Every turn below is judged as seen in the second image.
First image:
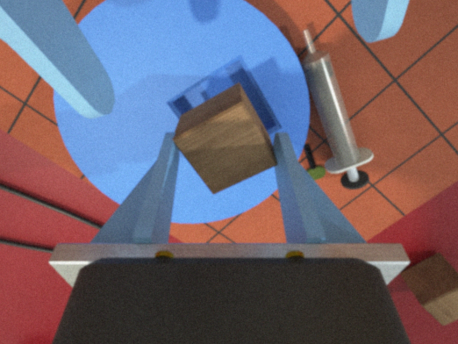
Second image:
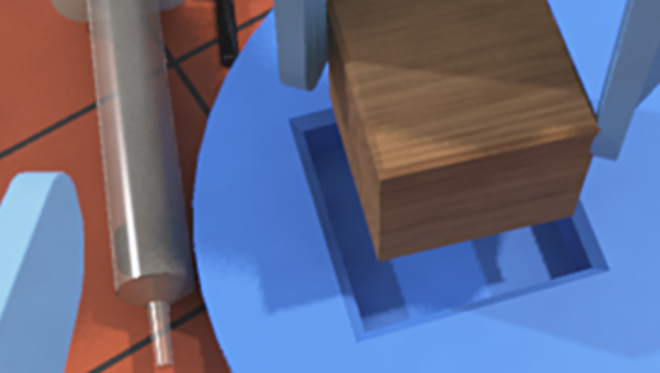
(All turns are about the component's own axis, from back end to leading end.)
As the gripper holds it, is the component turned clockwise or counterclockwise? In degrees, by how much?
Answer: 30 deg counterclockwise
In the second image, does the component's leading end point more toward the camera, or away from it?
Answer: Away
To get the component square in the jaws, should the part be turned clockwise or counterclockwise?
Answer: Clockwise
